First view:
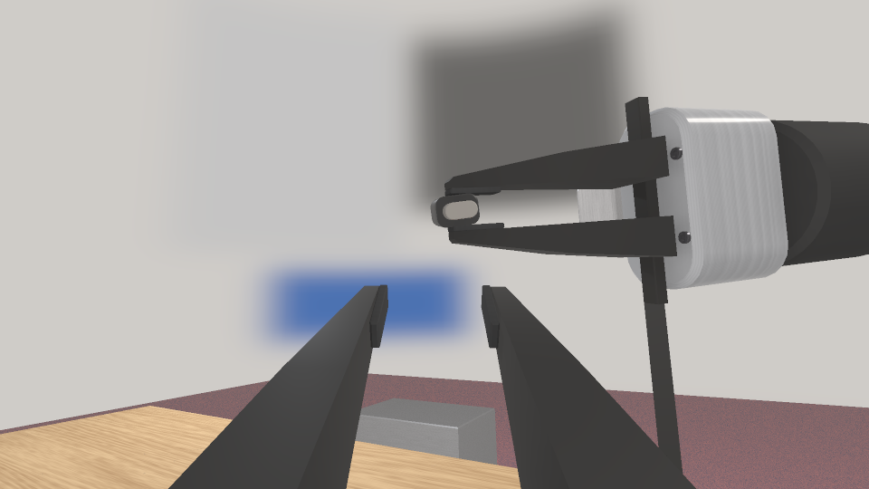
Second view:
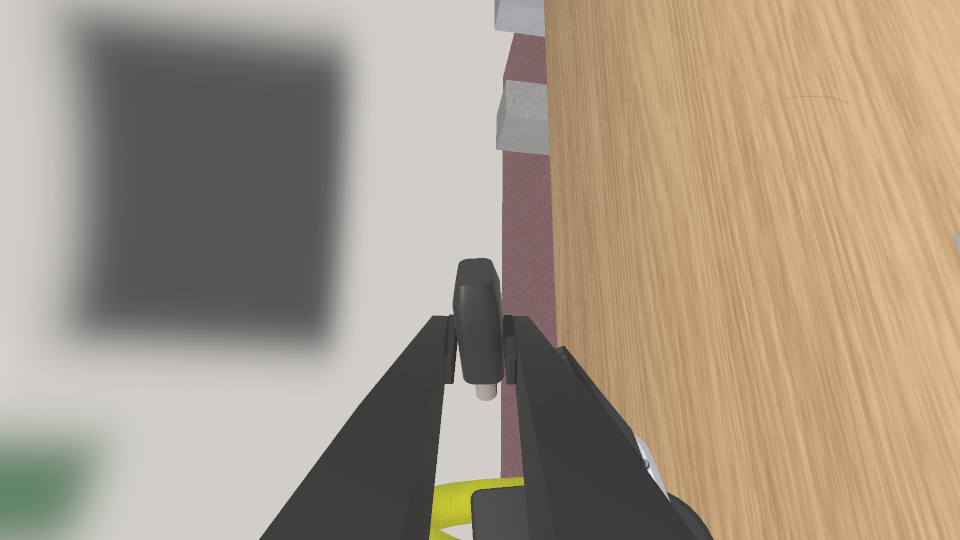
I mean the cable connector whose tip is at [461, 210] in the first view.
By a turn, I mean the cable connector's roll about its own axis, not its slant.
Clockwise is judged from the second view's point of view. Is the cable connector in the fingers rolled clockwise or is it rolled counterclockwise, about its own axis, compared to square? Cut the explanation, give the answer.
clockwise
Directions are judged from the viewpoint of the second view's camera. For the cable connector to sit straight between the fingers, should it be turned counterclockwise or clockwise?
counterclockwise
